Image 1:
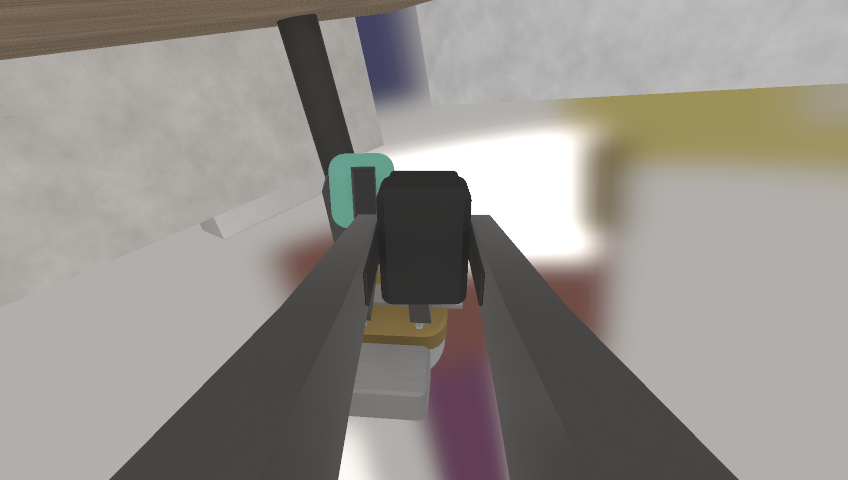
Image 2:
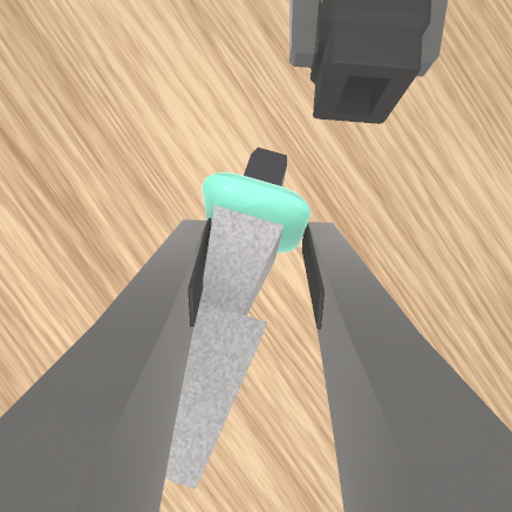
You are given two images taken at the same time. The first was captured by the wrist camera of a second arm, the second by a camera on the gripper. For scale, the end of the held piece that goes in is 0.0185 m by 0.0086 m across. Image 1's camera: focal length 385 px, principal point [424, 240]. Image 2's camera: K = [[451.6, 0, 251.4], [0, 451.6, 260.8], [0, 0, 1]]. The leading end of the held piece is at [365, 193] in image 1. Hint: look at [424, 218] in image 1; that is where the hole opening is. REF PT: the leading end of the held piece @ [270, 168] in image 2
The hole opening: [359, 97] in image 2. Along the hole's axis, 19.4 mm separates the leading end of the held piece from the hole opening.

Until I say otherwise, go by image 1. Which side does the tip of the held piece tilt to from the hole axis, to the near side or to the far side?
near side

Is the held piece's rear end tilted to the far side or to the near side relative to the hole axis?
far side

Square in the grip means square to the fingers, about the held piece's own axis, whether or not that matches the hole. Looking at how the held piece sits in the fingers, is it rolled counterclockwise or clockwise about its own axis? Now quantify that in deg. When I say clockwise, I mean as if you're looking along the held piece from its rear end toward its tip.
clockwise, 2.5 degrees

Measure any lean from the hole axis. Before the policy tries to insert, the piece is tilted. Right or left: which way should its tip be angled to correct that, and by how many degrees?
Left, 8.5 degrees

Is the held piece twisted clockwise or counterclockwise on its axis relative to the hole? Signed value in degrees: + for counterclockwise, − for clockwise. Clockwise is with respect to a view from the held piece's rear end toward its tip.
0.0

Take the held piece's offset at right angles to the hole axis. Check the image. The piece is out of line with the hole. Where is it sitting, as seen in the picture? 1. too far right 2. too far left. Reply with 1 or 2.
2

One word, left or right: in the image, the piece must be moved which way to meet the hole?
right
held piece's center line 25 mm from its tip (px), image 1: [361, 188]
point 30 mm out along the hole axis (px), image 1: [424, 188]
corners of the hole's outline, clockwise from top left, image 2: [348, 75], [391, 78], [369, 115], [333, 112]
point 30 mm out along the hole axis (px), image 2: [352, 216]
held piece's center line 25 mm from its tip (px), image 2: [240, 259]
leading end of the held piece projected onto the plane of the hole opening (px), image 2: [276, 93]
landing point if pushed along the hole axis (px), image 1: [356, 214]

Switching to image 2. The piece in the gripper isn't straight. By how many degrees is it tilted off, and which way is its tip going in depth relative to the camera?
14.6°, tip away from the camera
